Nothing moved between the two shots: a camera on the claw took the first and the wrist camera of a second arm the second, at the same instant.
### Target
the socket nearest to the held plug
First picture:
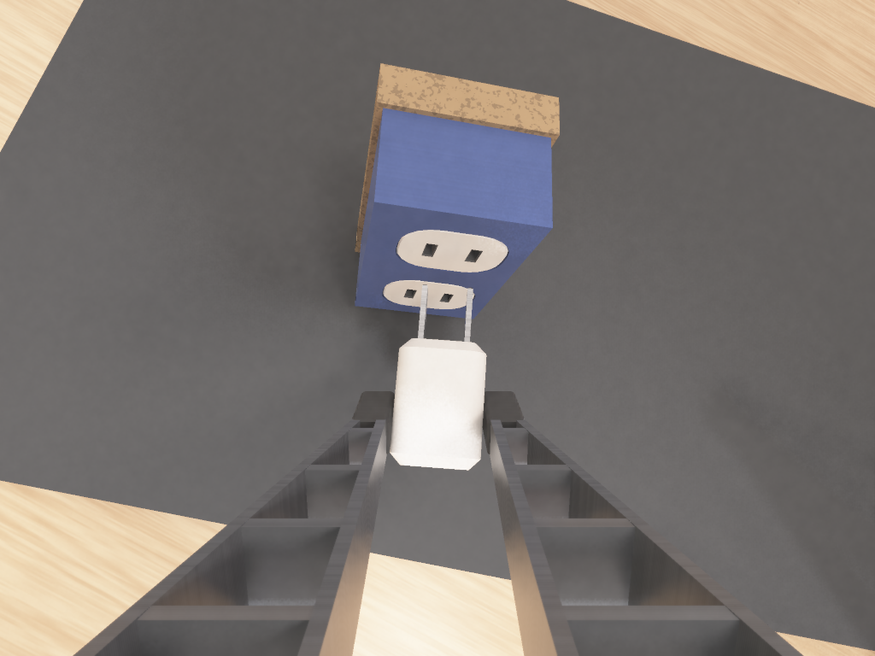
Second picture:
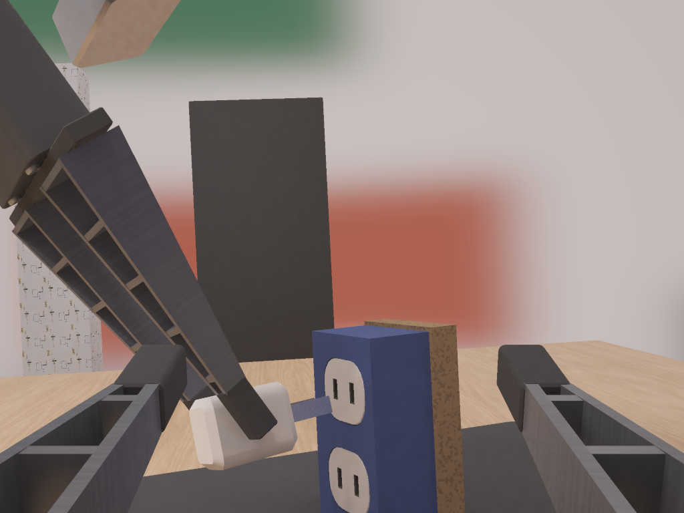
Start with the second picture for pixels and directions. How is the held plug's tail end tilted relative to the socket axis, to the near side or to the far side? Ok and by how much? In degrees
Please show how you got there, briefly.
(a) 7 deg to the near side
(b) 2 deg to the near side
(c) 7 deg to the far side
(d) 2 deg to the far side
If it were straight, the held plug would be seen about 62° from end-on
It's seen about 64° from end-on
Its tail end leans 64 - 62 = 2° to the far side, so its leading end points to the near side
Answer: d
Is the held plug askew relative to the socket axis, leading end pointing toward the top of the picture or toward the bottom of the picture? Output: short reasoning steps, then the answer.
Leading end at (323, 404)
30 mm back along its center line: (251, 423)
If it were straight, that would be at (250, 416)
The difference has a component of 6.7 px toward the bottom of the picture
At about 2.81 px/mm, that's 6.7 / 2.81 = 2.4 mm
Its tail end leans asin(2.4 / 30) = 5° that way, so its leading end points toward the top of the picture
Answer: up
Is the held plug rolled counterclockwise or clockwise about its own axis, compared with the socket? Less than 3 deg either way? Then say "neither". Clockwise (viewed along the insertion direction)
counterclockwise
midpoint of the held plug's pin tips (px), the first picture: (447, 288)
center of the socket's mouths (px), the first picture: (451, 253)
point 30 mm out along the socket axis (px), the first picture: (447, 356)
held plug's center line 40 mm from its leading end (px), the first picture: (437, 431)
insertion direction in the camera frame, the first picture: [0.05, -0.95, 0.30]
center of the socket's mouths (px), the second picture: (343, 391)
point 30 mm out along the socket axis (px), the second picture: (273, 402)
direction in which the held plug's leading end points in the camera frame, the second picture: [0.86, -0.13, 0.49]
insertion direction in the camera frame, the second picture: [0.86, -0.04, 0.50]
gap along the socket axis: 9.3 mm
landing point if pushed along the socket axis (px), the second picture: (344, 401)
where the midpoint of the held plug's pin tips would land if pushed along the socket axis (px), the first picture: (449, 259)
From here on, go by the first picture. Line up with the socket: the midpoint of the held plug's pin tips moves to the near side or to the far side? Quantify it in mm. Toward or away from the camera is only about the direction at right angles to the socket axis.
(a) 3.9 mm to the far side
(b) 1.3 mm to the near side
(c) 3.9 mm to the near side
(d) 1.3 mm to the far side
c
